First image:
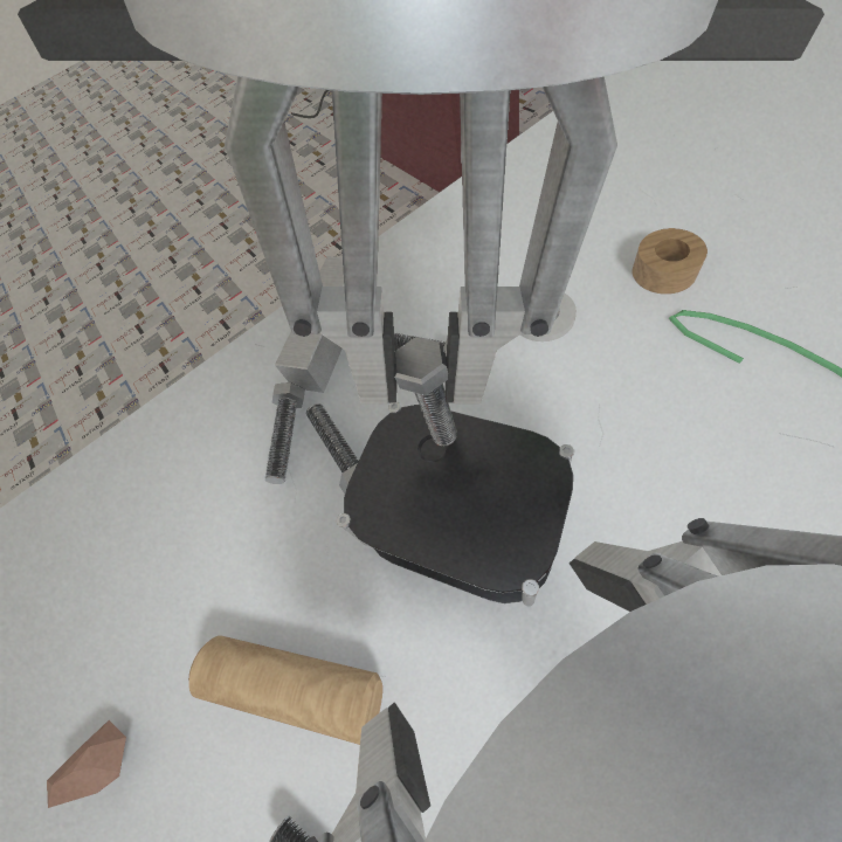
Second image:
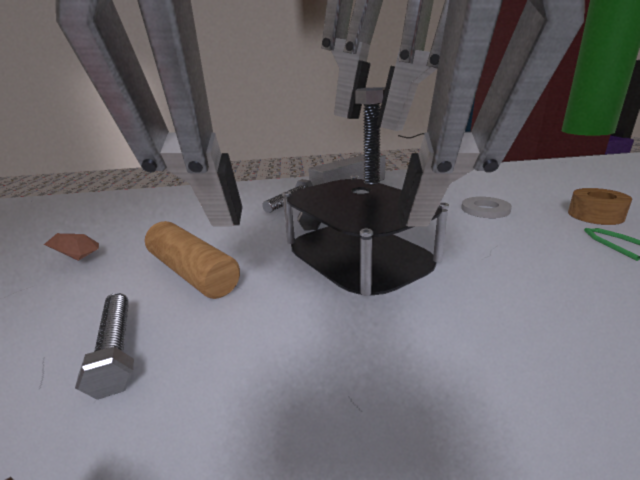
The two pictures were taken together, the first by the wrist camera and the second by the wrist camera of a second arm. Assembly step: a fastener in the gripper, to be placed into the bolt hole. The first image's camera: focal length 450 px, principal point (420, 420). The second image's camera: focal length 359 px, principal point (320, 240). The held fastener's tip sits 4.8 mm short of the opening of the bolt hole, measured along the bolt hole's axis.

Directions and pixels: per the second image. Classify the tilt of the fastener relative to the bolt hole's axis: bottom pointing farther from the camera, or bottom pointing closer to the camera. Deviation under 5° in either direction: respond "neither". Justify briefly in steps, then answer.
If it were straight, the fastener would be seen about 73° from end-on
It's seen about 74° from end-on
Its tail end leans 74 - 73 = 1° farther from the camera, so its bottom points closer to the camera
Answer: neither
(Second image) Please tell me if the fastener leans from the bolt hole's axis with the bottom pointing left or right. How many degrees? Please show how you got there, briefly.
Bottom at (371, 182)
50 mm back along its center line: (372, 91)
If it were straight, that would be at (372, 91)
The difference has a component of 0.9 px left
At about 1.89 px/mm, that's 0.9 / 1.89 = 0.5 mm
Its tail end leans asin(0.5 / 50) = 1° that way, so its bottom points right
Answer: 1° right
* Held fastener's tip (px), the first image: (444, 435)
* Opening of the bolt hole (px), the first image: (432, 448)
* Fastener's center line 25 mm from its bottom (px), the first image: (433, 403)
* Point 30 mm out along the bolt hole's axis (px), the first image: (418, 412)
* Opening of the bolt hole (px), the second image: (361, 190)
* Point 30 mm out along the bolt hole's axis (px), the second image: (361, 139)
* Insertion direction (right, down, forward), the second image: [0.05, 0.90, 0.43]
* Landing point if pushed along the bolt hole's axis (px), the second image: (371, 190)
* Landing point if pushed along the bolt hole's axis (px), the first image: (446, 440)
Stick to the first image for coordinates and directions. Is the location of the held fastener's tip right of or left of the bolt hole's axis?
Right
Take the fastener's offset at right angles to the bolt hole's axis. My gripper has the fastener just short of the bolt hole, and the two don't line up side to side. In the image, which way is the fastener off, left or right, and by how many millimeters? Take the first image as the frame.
Right, 6.2 mm
